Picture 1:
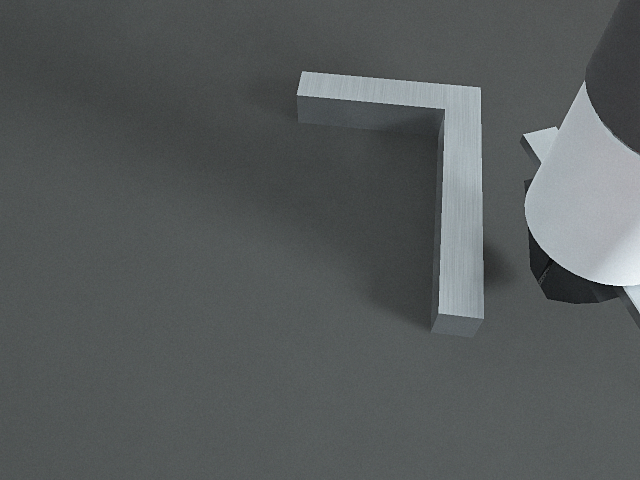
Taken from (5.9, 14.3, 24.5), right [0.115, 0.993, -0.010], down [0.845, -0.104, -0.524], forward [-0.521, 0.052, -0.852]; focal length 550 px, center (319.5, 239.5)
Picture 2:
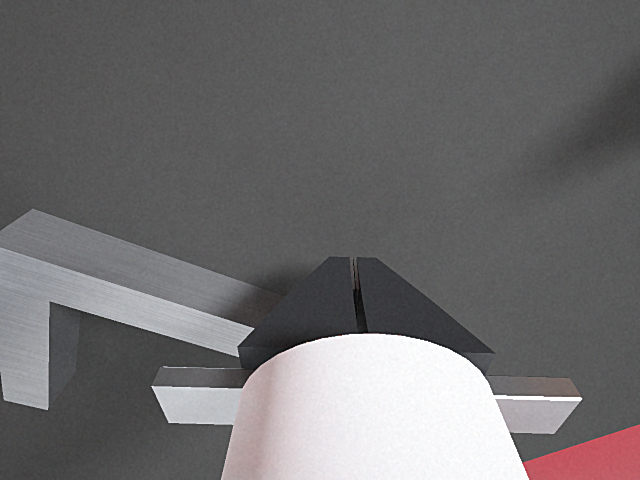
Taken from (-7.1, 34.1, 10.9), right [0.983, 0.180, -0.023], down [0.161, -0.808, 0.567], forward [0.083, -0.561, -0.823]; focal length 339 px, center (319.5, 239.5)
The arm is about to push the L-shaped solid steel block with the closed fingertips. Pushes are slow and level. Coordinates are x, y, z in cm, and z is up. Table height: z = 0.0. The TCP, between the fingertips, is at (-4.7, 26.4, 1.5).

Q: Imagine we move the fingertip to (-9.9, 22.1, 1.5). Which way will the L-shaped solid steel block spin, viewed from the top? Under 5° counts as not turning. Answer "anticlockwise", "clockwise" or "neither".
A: clockwise

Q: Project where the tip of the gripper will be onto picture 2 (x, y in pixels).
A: (207, 332)

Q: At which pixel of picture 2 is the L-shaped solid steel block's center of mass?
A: (141, 318)
